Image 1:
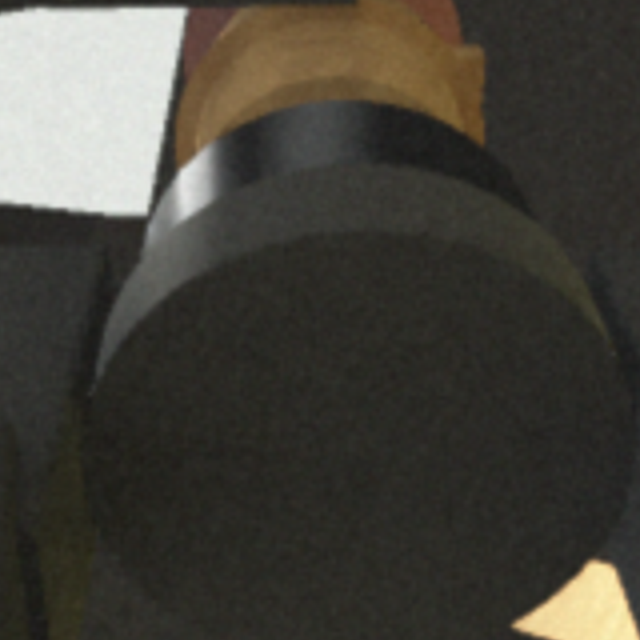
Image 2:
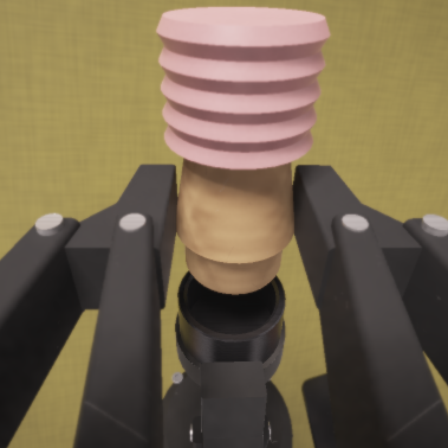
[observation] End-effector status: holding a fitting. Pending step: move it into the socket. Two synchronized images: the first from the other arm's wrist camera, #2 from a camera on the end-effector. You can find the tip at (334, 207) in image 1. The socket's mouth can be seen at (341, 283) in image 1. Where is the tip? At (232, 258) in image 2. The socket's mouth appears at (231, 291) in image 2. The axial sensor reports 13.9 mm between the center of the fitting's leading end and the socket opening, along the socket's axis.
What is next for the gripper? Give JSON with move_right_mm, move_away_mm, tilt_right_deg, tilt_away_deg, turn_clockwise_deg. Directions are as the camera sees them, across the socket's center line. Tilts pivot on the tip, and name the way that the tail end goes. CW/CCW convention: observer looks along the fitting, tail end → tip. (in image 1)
{"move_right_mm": 0.0, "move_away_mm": 0.0, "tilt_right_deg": 0, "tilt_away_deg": 0, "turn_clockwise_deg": 0}

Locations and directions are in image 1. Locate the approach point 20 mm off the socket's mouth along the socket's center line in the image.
(331, 178)

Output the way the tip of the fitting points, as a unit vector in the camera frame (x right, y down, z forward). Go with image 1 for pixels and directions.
[0.00, 0.48, -0.88]

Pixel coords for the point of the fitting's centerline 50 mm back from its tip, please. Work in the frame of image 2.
(239, 87)

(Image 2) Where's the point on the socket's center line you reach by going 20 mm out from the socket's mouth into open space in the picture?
(233, 242)

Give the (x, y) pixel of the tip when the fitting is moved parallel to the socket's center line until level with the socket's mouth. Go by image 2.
(231, 291)

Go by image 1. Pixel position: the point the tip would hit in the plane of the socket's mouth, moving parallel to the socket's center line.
(341, 283)

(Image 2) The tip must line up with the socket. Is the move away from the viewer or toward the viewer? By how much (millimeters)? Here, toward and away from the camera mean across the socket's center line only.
0.0 mm

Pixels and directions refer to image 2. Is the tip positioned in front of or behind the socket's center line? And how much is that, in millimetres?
0.0 mm
